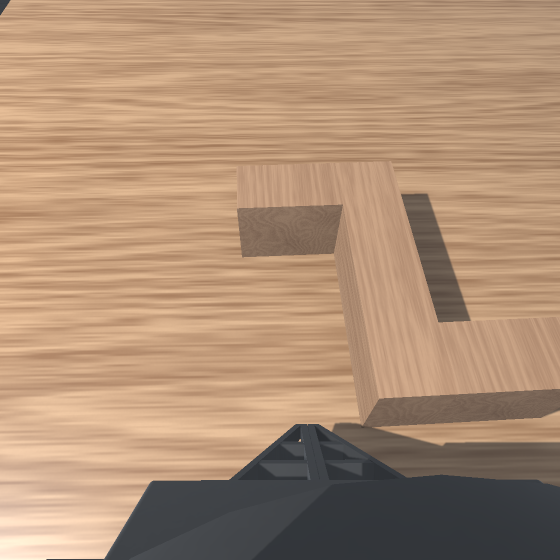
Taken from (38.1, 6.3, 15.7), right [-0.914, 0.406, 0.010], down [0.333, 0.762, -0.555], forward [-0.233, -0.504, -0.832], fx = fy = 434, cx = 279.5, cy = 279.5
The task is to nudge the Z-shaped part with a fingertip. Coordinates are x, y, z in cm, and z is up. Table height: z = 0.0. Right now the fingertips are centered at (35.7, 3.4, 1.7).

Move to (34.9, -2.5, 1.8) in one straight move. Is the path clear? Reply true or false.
true

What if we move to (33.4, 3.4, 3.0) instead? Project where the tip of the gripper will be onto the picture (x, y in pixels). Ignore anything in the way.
(377, 387)
